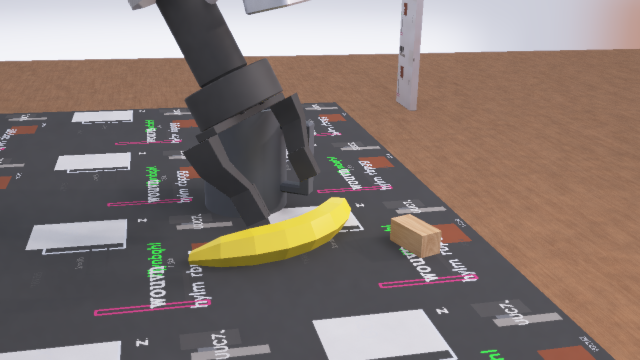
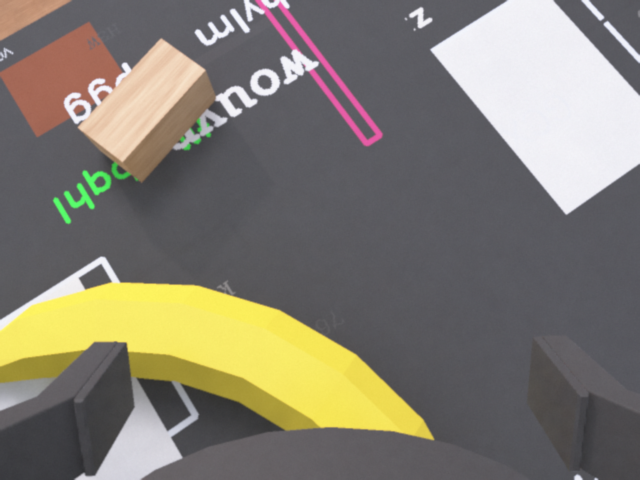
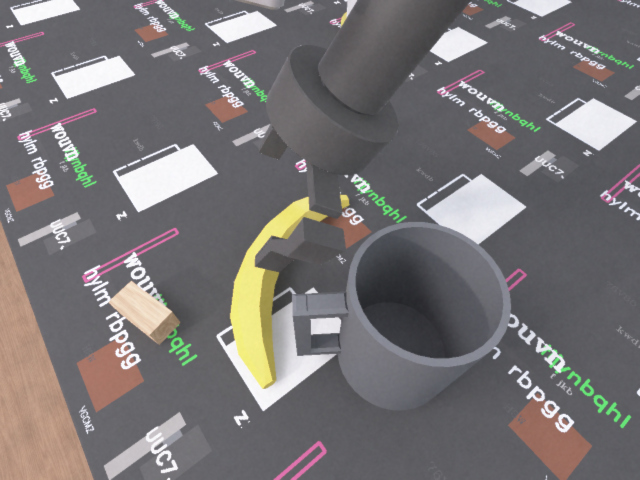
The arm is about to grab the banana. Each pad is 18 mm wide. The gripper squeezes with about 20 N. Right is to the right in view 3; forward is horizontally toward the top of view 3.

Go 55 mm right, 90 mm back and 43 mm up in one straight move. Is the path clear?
No.
